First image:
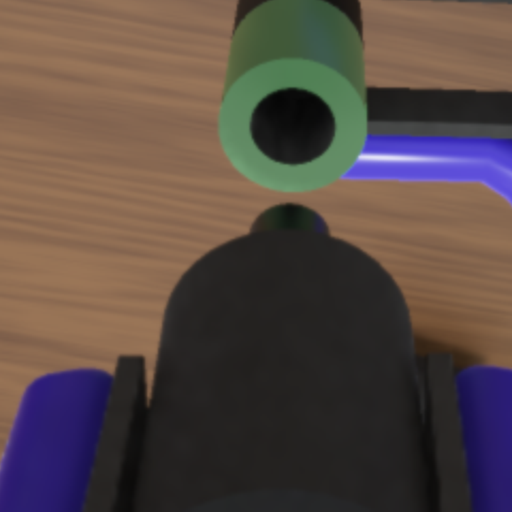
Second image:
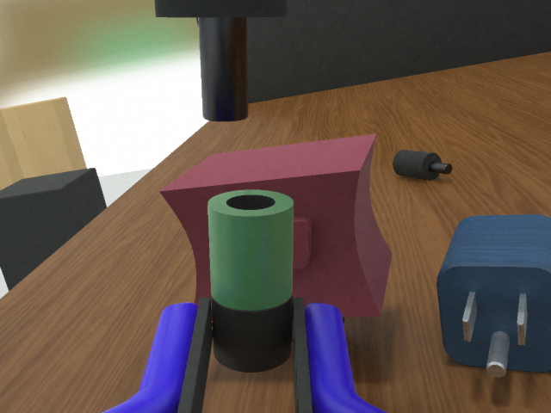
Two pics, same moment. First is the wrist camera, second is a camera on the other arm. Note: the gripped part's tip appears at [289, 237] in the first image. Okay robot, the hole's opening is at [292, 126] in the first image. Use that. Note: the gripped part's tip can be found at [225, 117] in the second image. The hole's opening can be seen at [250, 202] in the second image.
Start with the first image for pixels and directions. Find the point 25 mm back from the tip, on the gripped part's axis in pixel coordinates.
[284, 457]
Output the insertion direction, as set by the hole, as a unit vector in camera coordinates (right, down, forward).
[0.00, -0.44, 0.90]
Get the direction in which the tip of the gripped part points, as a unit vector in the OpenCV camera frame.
[-0.02, -0.45, 0.89]
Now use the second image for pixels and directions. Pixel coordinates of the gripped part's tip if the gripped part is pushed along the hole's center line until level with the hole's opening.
[227, 202]
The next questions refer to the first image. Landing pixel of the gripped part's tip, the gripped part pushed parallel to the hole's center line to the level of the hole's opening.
[293, 162]
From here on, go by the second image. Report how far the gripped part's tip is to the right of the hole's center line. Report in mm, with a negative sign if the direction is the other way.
-3.2
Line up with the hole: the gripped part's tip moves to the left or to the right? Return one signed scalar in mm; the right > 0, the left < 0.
+3.2
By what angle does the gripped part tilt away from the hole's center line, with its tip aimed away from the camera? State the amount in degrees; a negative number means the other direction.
+1
